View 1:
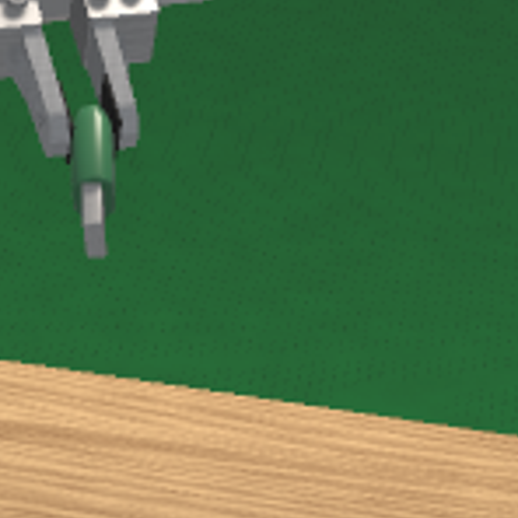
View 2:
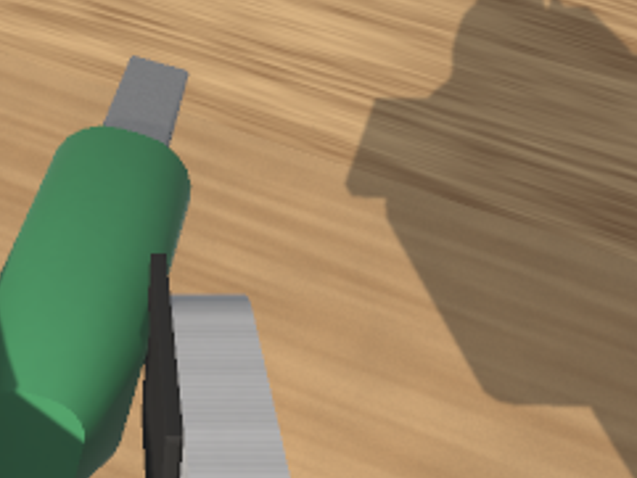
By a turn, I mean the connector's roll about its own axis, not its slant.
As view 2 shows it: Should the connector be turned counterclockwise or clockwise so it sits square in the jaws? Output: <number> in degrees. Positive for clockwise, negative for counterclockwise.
-10
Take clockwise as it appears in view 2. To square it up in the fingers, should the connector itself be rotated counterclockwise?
yes
